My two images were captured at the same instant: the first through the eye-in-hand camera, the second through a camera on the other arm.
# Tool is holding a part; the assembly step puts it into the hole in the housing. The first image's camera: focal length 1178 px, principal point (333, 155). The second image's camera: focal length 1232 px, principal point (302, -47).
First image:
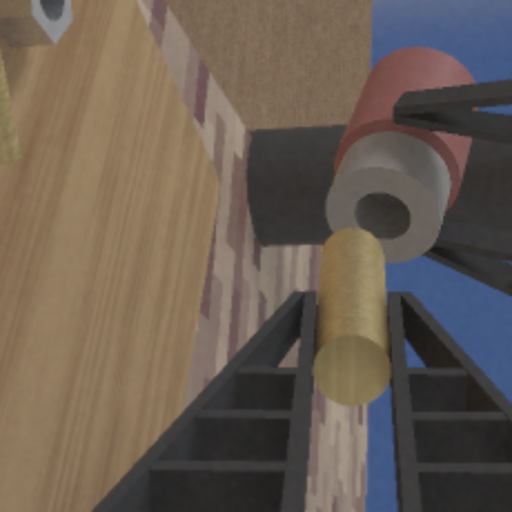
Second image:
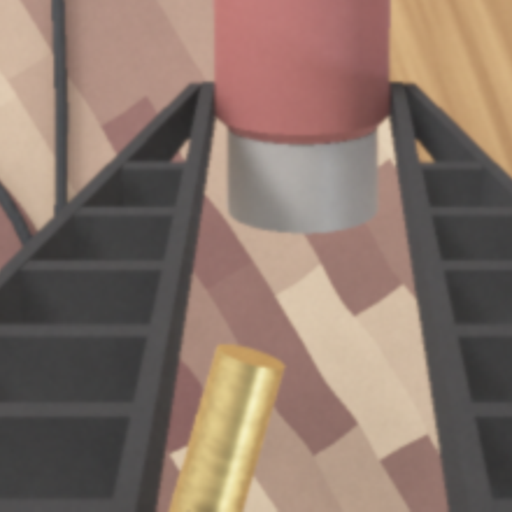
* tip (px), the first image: (352, 257)
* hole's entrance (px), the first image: (382, 216)
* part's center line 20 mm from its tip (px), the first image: (352, 310)
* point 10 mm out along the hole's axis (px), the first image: (370, 251)
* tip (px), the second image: (250, 356)
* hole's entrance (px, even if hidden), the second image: (302, 207)
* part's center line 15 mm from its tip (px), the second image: (218, 467)
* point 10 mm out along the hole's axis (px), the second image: (303, 280)
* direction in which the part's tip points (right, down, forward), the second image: [0.28, -0.95, 0.11]
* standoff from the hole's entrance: 2.07 cm
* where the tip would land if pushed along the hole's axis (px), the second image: (249, 207)
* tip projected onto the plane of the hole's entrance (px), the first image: (379, 181)
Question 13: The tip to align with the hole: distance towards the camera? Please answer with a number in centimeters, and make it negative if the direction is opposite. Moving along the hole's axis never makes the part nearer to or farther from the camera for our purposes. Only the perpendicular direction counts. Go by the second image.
0.05
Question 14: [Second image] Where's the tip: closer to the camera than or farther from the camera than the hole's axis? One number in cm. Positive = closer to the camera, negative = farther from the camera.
-0.05
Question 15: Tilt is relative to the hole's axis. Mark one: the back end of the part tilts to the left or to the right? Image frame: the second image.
left
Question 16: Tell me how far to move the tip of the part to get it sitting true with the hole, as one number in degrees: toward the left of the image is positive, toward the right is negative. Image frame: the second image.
17°
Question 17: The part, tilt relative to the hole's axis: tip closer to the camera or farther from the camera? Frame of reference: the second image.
farther
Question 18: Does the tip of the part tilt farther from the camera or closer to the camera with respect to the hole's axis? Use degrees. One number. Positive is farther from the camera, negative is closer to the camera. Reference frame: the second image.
13
